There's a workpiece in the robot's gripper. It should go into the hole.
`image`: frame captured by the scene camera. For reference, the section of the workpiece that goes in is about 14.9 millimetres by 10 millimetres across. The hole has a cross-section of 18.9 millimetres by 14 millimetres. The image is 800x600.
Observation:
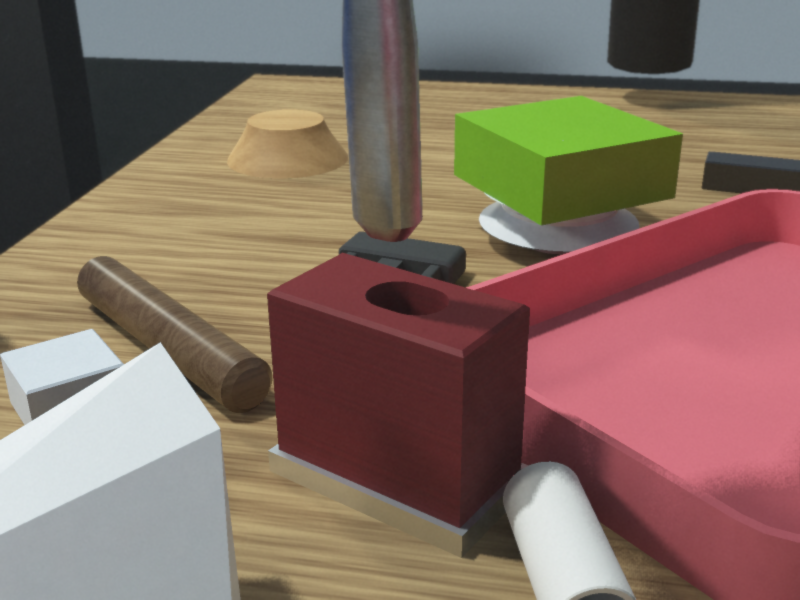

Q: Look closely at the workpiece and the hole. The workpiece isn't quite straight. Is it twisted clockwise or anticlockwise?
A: anticlockwise
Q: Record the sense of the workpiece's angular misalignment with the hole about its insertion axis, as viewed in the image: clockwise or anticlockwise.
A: anticlockwise
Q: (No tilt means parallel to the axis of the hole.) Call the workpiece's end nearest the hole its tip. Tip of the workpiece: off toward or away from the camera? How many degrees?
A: Away, 3°
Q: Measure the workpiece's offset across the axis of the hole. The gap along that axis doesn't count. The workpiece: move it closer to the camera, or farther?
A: Farther
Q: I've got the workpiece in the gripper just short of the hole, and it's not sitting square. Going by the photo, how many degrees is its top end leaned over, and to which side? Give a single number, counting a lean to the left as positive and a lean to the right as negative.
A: 2°
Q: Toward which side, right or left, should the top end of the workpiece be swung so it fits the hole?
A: right
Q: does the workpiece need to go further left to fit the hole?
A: no
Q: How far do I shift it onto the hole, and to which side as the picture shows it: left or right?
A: 3.8 mm to the right
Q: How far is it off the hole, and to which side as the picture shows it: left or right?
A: 3.8 mm to the left
